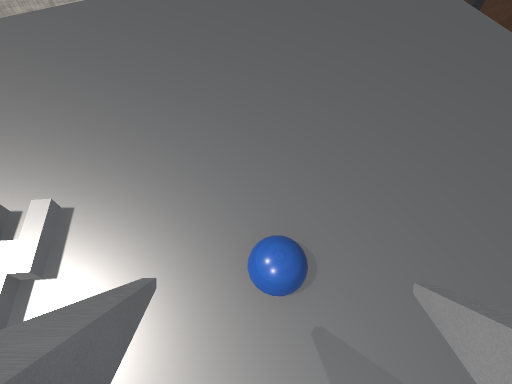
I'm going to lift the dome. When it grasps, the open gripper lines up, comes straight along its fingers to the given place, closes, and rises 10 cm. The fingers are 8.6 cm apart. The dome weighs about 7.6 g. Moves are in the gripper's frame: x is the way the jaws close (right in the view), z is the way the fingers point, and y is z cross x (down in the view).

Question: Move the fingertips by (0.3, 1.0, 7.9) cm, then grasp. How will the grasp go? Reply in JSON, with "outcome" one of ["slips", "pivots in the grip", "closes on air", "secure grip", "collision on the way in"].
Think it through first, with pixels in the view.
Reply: Open fingertips: (205, 239) and (350, 242)
Their height above the table: 1.2 cm
Way in: clear.
The fingers overlap it by 1.0 cm from their tips.
They meet a corner or a slope.
That's too steep for friction to hold.
Answer: {"outcome": "slips"}
